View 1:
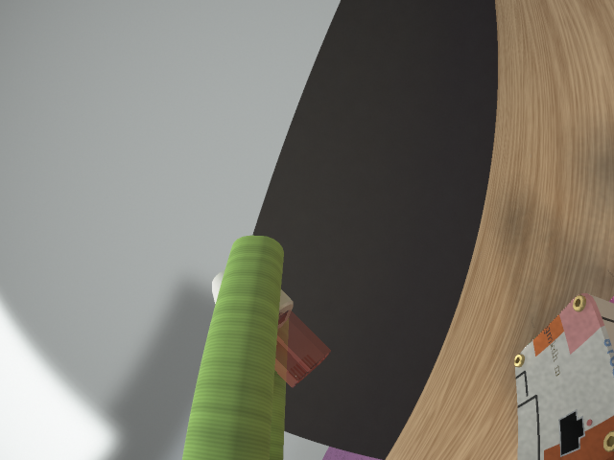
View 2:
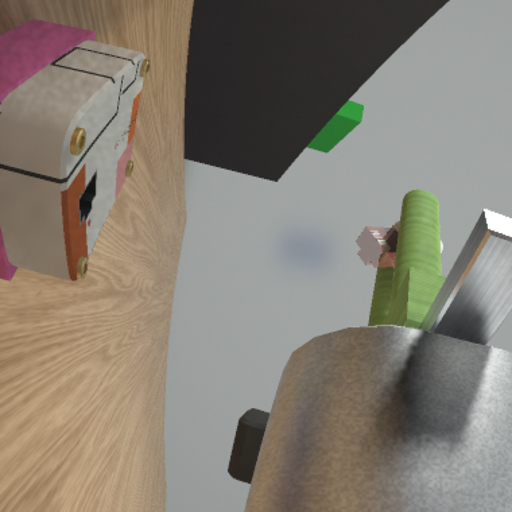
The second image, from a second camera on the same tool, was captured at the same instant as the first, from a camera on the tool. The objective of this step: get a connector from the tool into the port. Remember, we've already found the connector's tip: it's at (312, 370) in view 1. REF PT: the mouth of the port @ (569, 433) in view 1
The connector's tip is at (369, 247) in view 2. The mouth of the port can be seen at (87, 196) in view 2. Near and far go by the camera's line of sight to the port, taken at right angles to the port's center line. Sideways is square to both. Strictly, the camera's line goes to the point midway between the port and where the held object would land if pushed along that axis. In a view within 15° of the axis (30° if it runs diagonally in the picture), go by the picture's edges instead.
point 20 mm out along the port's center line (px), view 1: (526, 432)
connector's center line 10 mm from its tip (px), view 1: (283, 341)
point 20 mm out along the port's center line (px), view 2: (155, 212)
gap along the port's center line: 83.9 mm
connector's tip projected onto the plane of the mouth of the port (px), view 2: (94, 185)
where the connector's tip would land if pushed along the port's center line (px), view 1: (567, 419)
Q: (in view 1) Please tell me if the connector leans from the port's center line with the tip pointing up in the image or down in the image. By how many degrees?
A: down, 26°
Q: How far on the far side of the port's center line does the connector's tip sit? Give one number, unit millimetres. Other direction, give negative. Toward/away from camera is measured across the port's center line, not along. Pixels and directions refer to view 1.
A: 1.9
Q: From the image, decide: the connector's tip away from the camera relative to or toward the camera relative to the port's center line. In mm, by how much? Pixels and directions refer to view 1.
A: away, 1.9 mm
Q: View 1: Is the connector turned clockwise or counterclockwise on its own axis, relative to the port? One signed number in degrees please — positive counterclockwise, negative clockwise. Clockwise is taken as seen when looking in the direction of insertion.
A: 0
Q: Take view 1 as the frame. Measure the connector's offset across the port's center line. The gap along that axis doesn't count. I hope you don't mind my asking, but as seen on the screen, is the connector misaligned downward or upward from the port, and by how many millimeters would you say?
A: Upward, 4.6 mm
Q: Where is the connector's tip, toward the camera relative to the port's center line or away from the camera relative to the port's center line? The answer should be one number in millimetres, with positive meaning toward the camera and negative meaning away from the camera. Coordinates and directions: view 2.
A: -3.9
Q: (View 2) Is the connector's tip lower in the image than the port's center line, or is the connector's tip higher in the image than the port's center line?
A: higher
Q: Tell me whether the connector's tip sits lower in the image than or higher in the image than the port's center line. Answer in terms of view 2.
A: higher
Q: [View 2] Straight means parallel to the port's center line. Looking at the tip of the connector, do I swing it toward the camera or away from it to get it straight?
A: Away
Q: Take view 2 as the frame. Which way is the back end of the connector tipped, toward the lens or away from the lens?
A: Away from the lens
